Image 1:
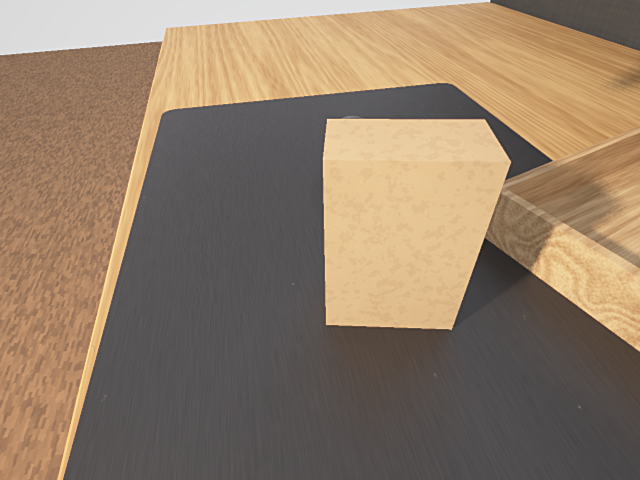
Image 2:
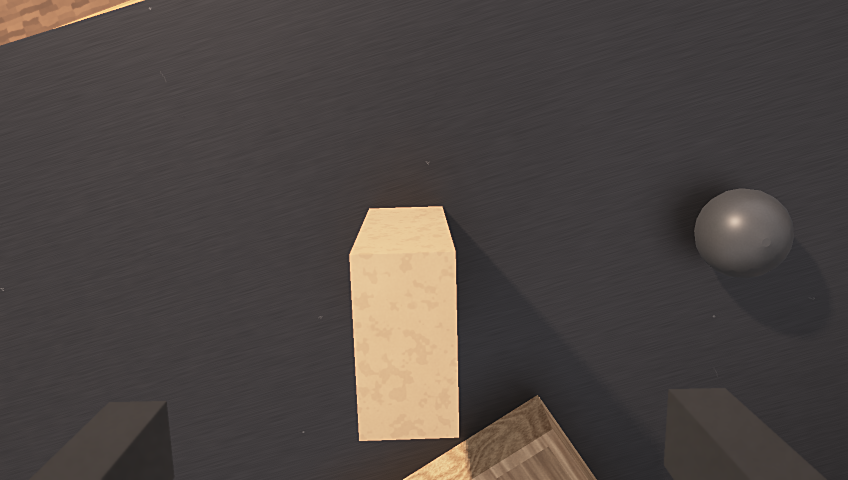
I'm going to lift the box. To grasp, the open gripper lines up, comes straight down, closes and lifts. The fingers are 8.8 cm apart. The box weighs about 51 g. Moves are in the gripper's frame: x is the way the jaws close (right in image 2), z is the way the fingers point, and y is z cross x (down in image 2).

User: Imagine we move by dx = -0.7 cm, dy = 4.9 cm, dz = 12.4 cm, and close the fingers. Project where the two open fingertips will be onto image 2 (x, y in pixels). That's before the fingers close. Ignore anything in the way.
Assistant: (285, 393) and (516, 388)

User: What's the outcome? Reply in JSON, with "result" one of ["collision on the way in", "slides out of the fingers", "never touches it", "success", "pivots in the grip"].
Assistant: {"result": "success"}
